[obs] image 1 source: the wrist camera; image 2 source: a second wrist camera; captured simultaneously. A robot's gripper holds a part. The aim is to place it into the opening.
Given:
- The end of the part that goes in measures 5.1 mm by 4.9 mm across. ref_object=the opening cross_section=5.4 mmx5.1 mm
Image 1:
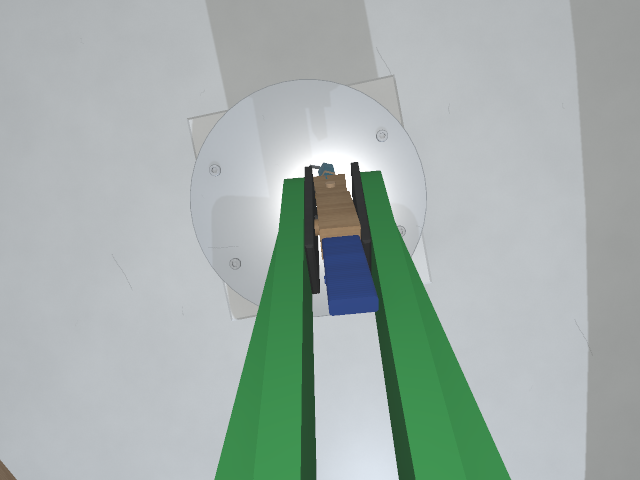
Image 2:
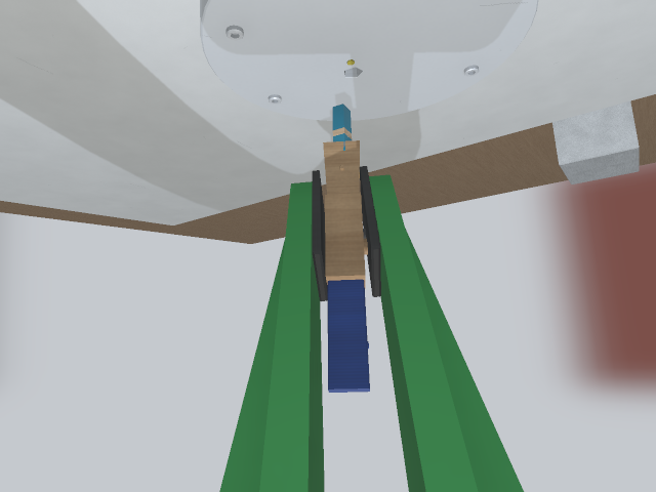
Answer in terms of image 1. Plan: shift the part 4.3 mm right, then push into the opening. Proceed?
No. That move goes the wrong way. Swing the part's back end 4° left and 21° up in the image, pivoting on its tip. Turn it 6° counterclockwise, as seen from its back end. Move the part 4.3 mm left. Then slide it straight in.
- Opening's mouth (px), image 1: (314, 172)
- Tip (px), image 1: (326, 169)
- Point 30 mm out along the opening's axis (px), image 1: (309, 164)
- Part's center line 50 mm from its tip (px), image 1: (340, 238)
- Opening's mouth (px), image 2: (353, 72)
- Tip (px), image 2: (340, 110)
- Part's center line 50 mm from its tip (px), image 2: (345, 274)
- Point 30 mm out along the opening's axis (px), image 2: (361, 176)
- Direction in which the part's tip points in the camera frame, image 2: [-0.01, -0.87, 0.50]
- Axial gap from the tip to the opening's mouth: 11.0 mm
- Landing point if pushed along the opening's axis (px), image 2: (337, 73)
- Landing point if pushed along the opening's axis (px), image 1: (326, 172)

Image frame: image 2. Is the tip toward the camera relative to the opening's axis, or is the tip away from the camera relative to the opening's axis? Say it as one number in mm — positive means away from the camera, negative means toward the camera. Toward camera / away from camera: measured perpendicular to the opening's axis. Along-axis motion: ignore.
-0.5
